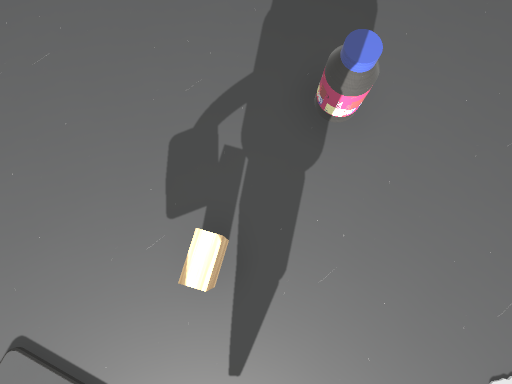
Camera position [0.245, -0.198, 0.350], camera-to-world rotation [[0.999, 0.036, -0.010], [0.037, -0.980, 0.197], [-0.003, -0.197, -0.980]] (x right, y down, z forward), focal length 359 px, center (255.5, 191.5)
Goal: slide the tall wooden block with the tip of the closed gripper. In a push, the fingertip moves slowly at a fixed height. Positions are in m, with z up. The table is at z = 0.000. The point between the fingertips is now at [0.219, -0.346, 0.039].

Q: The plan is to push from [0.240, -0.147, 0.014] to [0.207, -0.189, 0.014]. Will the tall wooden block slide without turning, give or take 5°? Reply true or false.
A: true
